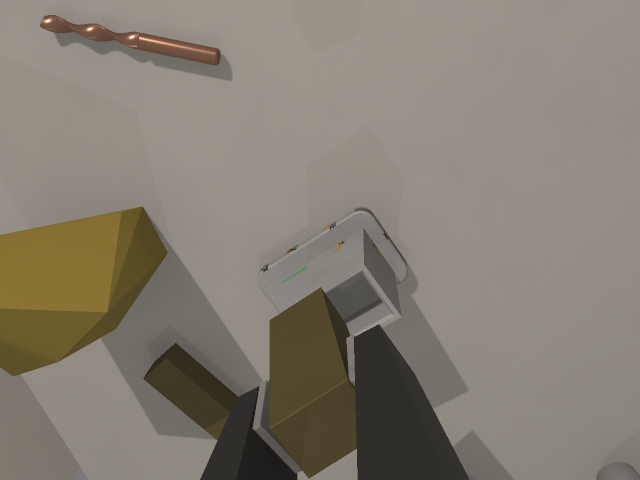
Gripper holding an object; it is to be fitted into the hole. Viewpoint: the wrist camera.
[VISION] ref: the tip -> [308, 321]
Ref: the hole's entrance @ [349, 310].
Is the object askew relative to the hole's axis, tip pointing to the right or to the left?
left
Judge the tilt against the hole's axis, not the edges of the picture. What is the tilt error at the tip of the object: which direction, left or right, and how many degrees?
Left, 9°
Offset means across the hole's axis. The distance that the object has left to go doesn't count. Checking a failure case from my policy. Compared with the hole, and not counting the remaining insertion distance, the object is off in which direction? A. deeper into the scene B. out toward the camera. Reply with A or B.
B
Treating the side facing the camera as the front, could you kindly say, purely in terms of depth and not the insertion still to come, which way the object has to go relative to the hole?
Toward the back
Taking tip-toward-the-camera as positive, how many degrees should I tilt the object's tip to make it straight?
8 degrees
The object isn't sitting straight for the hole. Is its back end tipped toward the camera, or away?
Toward
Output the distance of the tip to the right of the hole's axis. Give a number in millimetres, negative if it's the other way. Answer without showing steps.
-15
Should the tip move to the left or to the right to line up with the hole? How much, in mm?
15 mm right
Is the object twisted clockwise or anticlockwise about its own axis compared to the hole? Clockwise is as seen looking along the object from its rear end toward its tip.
clockwise
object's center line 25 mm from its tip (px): [314, 356]
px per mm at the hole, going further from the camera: 2.1
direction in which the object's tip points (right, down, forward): [-0.10, -0.23, 0.97]
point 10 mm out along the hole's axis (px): [349, 322]
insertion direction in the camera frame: [0.06, -0.35, 0.94]
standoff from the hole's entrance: 43 mm
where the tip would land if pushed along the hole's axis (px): [318, 268]
